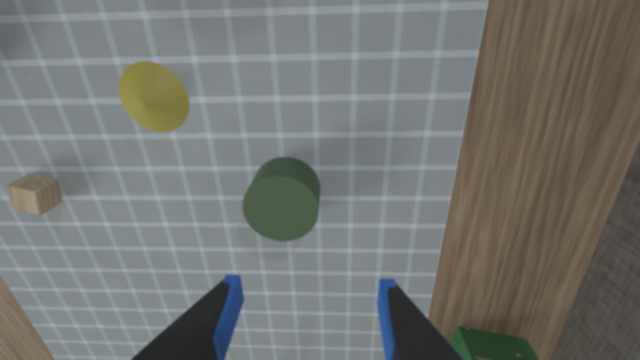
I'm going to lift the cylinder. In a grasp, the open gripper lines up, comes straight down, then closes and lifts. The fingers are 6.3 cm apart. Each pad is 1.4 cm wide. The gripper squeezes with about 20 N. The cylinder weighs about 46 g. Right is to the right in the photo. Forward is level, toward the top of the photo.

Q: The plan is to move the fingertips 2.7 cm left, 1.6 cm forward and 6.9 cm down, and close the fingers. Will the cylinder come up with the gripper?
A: Yes.

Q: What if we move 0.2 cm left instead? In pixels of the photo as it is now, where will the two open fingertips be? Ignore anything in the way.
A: (239, 287) and (374, 291)

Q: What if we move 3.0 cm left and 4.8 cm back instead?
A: (198, 351) and (313, 355)

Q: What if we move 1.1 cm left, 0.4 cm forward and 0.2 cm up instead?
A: (217, 283) and (354, 287)

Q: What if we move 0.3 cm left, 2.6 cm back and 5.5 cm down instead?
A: (264, 254) and (359, 256)

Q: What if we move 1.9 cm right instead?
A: (283, 288) and (420, 292)

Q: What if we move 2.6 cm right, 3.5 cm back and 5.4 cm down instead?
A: (308, 266) and (402, 269)

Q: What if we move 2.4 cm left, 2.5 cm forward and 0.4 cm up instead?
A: (178, 249) and (325, 252)

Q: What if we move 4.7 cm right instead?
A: (342, 290) and (480, 294)
